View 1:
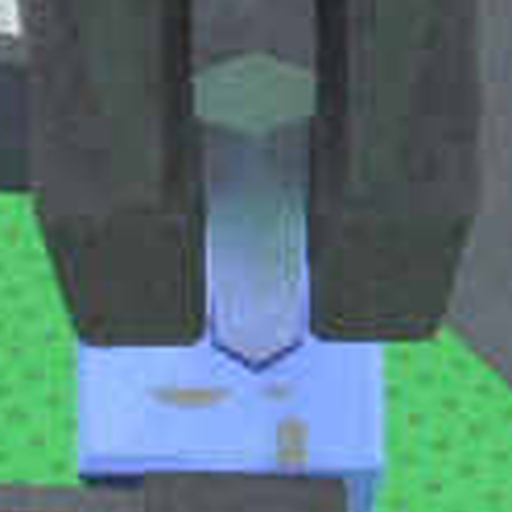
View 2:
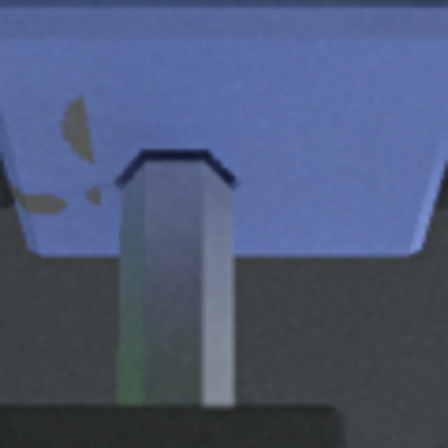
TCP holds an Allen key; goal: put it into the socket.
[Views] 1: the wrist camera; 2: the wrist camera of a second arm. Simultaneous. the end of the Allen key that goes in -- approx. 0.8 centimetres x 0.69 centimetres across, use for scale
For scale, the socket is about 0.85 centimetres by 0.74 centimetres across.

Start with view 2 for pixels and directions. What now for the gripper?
It's lined up and straight, so guide it straight in.
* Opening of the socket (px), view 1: (257, 320)
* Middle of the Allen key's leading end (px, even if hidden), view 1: (257, 319)
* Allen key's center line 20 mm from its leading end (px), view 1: (255, 199)
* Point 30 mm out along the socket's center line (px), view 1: (254, 120)
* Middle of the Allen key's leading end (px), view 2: (176, 185)
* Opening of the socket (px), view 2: (176, 183)
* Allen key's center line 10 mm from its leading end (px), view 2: (175, 315)
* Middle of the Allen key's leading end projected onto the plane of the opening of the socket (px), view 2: (176, 183)
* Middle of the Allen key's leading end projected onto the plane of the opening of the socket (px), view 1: (257, 320)
